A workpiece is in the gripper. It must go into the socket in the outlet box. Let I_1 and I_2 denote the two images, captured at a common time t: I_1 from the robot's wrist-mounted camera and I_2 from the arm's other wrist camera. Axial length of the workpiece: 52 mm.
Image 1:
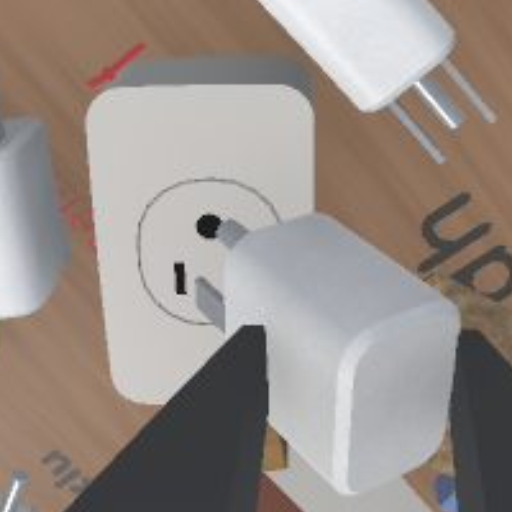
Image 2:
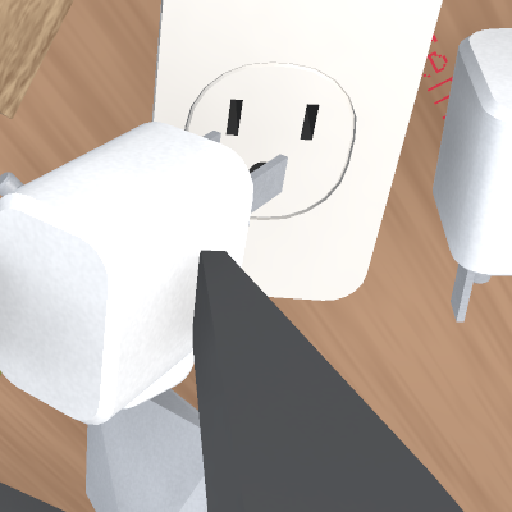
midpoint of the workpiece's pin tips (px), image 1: (227, 257)
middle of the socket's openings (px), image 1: (210, 254)
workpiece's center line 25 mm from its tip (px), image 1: (302, 321)
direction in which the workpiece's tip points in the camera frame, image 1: [-0.60, -0.54, 0.60]
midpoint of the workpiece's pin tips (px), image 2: (244, 187)
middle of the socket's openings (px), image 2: (267, 146)
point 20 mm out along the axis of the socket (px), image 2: (274, 214)
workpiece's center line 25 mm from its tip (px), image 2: (159, 243)
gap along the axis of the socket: 8.6 mm
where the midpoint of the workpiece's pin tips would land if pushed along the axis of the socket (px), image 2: (242, 159)
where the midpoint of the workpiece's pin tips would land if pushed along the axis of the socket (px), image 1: (230, 240)

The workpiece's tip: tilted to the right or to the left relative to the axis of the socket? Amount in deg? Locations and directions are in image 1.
35° left

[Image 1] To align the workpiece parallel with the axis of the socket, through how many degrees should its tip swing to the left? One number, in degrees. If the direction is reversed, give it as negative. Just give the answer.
-35

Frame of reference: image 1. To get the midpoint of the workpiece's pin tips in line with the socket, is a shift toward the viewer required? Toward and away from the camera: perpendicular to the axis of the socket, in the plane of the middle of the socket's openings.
no

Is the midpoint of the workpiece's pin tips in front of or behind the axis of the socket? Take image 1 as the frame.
in front
